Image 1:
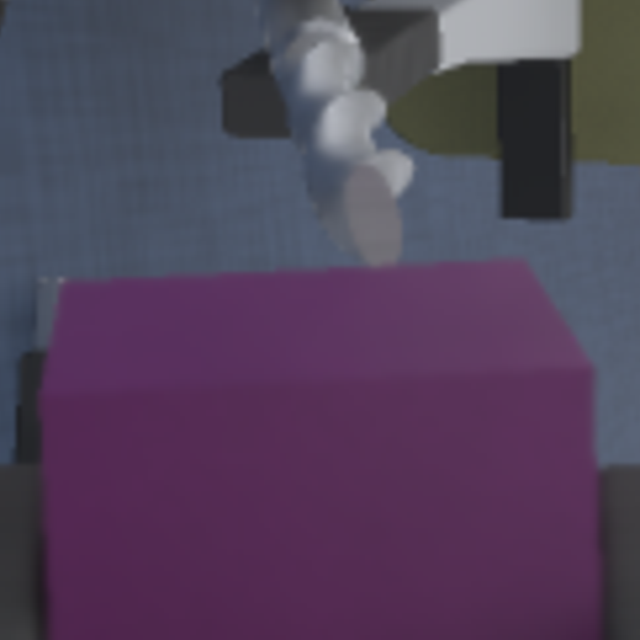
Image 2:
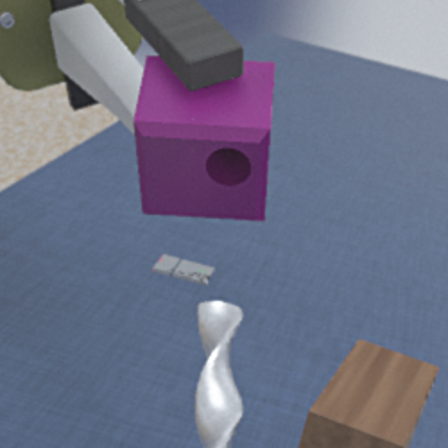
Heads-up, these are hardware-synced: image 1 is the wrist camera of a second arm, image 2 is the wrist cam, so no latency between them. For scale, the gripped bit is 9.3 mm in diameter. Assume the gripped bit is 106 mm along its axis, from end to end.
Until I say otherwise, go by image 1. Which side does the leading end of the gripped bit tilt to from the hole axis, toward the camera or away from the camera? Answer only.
Away
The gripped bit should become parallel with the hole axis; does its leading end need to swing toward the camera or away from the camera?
Toward
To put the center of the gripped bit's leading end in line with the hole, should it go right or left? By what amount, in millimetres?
5 mm left
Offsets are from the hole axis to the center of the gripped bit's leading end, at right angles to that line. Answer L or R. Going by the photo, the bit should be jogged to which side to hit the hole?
L
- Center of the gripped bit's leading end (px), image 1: (374, 217)
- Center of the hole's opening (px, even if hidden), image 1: (367, 410)
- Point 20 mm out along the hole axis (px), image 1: (345, 330)
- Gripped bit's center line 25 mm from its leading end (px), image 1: (347, 143)
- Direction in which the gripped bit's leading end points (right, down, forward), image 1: [0.08, 0.15, -0.99]
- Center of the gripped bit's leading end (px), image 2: (220, 308)
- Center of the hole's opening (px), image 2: (228, 167)
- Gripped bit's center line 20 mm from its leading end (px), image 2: (219, 388)
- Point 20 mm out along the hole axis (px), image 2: (221, 226)
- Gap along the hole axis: 49 mm
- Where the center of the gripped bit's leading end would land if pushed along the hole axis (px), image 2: (236, 152)
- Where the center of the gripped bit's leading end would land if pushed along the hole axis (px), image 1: (438, 376)
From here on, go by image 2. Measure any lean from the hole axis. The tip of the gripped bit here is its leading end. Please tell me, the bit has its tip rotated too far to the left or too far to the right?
Too far to the left.
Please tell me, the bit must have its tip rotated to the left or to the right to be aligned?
To the right.
